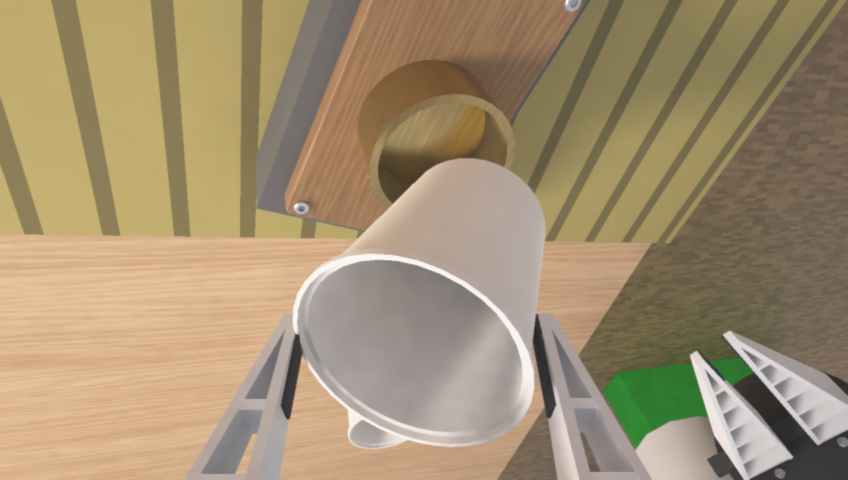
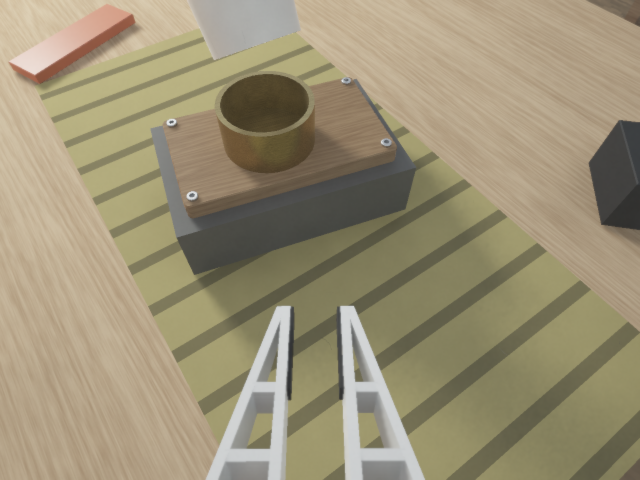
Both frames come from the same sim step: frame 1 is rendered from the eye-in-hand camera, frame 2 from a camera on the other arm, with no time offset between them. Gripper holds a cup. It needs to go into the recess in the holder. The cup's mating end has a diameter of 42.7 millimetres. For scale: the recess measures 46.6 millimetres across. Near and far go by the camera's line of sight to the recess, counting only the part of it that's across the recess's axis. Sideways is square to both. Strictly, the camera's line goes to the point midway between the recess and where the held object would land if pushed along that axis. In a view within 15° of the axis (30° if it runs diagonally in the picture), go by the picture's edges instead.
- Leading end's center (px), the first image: x=473, y=224
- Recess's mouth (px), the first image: x=443, y=164
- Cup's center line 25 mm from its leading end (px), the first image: x=449, y=271
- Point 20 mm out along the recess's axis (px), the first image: x=461, y=199
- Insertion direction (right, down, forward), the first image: [-0.25, -0.66, 0.71]
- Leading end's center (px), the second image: x=257, y=45
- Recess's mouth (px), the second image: x=264, y=101
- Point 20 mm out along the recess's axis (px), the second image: x=260, y=68
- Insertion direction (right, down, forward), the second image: [0.00, 0.56, 0.83]
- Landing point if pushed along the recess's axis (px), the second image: x=264, y=101
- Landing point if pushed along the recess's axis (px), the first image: x=443, y=164
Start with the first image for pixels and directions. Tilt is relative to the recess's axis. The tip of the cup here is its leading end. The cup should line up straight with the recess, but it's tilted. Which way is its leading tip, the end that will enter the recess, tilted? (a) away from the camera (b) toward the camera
a
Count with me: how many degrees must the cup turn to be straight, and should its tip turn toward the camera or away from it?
24 degrees, toward the camera.
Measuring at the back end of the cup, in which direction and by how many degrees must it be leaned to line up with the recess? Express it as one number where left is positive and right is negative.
-26°
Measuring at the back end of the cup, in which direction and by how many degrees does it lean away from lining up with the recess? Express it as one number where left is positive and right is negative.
+26°
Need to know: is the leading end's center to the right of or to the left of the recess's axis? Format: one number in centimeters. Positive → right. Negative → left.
-0.01
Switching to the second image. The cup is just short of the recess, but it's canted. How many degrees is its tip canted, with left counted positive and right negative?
-13°
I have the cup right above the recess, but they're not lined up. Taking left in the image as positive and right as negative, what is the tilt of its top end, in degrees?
13°
